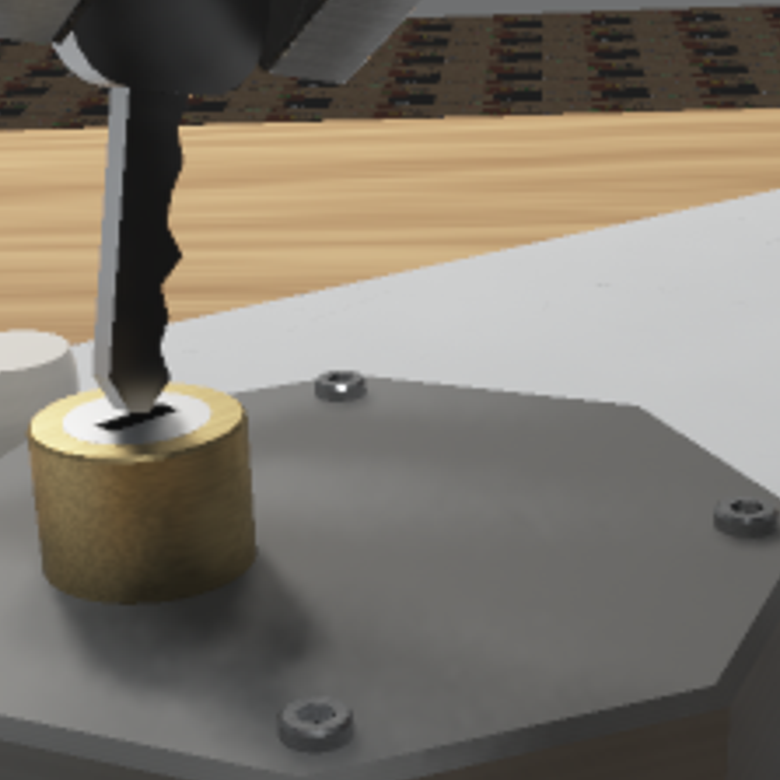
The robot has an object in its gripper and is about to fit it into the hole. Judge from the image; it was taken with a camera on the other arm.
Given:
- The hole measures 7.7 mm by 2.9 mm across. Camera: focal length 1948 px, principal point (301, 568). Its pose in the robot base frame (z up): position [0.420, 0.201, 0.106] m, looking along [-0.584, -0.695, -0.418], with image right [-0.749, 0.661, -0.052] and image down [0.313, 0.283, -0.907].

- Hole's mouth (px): (136, 418)
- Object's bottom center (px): (131, 410)
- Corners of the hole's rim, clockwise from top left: (92, 425), (160, 403), (180, 410), (112, 433)
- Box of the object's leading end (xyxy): [112, 407, 149, 412]
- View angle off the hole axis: 70°
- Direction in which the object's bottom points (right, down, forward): [-0.09, 0.98, 0.20]
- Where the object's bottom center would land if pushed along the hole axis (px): (131, 415)
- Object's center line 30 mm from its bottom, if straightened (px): (98, 68)
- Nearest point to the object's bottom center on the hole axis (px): (136, 412)
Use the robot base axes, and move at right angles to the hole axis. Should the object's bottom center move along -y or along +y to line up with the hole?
+y
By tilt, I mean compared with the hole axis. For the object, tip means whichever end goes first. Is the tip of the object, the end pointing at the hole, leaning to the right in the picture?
No
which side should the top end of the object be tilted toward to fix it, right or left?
left
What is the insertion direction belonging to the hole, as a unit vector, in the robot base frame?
[0.00, 0.00, -1.00]
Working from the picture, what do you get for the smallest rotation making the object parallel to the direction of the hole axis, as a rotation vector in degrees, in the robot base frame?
[-5, 15, 0]
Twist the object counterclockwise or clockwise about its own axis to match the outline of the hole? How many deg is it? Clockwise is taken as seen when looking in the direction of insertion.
0°
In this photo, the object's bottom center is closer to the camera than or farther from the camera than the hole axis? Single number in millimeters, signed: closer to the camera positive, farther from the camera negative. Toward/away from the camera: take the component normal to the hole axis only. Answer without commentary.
-0.7
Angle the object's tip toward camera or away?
away
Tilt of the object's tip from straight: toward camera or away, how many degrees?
Toward, 12°
